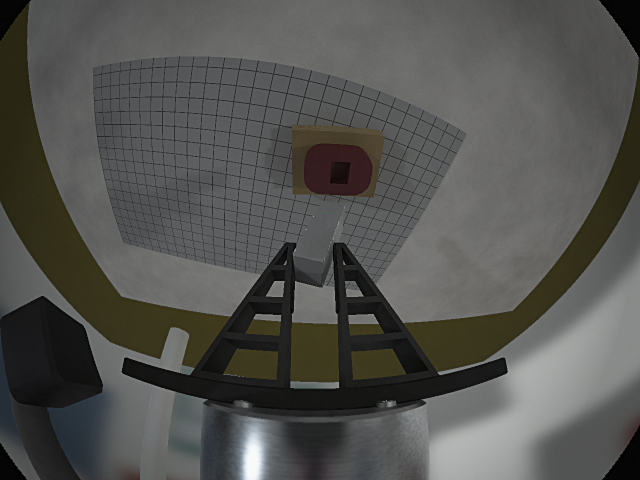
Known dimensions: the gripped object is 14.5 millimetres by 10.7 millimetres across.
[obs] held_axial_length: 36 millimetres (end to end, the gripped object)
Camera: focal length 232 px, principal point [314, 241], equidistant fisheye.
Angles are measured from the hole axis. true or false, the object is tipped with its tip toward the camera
false
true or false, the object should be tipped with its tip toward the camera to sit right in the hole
true
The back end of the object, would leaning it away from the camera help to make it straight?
Yes
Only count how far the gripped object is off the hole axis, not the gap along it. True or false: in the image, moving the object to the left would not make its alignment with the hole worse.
False
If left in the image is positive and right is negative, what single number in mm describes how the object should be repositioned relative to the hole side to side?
-7.4 mm
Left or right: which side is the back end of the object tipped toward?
Left
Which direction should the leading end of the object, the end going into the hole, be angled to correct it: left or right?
left
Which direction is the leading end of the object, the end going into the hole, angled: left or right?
right
